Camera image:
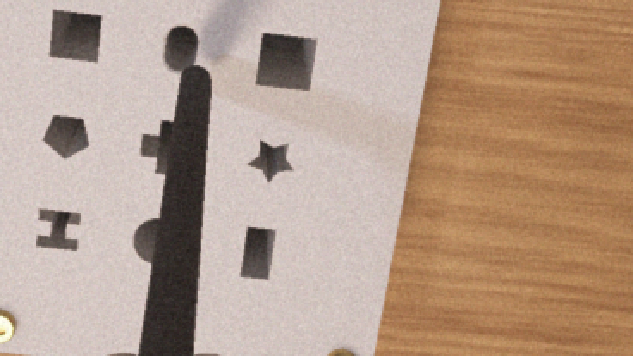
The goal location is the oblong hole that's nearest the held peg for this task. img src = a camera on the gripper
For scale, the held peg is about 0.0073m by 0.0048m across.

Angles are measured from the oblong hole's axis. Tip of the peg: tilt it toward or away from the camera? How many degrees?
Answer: Away, 3°
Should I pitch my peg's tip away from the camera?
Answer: Yes.
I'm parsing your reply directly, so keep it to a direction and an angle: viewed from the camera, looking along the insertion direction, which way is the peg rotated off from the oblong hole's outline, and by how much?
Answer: counterclockwise 7°
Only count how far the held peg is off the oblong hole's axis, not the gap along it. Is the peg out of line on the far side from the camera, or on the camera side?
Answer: On the far side from the camera, 3 mm.
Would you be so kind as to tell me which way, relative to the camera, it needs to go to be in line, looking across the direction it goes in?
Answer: Toward the camera
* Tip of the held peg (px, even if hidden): (195, 86)
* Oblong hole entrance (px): (181, 49)
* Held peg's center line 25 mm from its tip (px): (188, 154)
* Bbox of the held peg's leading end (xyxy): [182, 67, 208, 105]
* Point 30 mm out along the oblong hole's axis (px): (170, 109)
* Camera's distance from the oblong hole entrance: 16.8 cm
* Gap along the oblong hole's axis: 10 mm
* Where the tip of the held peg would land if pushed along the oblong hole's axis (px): (197, 68)
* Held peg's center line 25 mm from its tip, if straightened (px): (189, 144)
